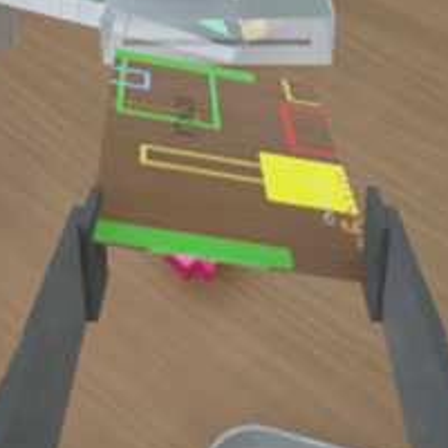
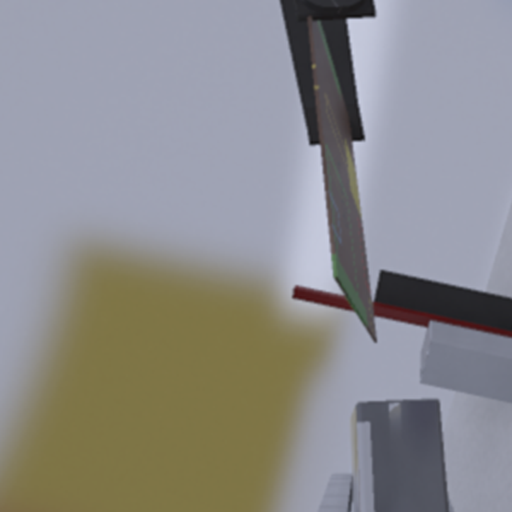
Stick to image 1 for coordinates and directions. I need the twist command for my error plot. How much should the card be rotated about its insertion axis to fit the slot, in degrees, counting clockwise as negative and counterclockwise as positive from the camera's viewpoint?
13°

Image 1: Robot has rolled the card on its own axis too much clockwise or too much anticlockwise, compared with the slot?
clockwise

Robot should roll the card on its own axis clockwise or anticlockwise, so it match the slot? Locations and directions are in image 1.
anticlockwise

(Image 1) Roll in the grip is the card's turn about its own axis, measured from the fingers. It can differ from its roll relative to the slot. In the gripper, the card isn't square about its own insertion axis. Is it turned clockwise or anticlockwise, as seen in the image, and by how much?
clockwise, 13°

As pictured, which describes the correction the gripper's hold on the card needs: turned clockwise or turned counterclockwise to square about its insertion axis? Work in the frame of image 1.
It needs to be turned counterclockwise.

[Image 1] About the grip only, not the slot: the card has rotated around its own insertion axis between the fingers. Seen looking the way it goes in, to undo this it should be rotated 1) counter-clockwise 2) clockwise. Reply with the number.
1

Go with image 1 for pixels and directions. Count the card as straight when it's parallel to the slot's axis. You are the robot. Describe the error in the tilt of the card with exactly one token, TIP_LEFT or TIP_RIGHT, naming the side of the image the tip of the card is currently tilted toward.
TIP_LEFT

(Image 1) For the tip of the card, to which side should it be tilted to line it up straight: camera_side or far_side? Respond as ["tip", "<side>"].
["tip", "camera_side"]

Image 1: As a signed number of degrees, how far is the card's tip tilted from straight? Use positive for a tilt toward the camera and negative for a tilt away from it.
-4°

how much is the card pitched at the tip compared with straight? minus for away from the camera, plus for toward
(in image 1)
-4°

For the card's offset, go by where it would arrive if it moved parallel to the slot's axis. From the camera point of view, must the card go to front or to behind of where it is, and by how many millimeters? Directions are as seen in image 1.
To behind, 4.3 mm
